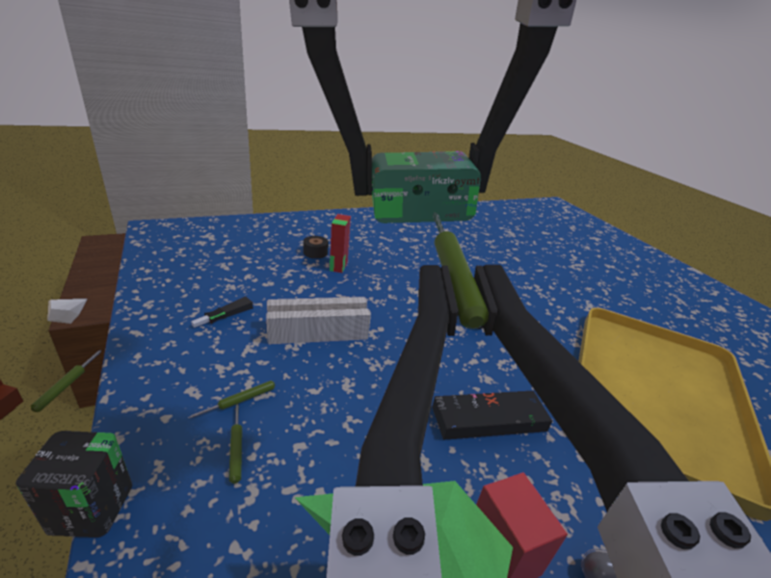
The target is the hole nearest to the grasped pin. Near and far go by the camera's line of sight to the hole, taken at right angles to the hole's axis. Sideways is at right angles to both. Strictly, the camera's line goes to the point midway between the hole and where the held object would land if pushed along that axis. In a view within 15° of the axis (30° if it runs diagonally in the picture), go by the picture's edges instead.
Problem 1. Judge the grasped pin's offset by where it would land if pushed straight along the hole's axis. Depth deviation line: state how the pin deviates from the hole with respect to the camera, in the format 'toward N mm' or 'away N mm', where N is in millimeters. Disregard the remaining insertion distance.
away 2.9 mm
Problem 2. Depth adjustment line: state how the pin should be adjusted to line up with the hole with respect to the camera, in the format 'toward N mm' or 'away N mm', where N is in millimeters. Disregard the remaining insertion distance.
toward 2.9 mm
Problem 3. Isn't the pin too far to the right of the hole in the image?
Yes
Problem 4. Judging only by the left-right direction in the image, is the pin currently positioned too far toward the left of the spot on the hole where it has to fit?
No
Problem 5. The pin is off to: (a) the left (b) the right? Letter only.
b
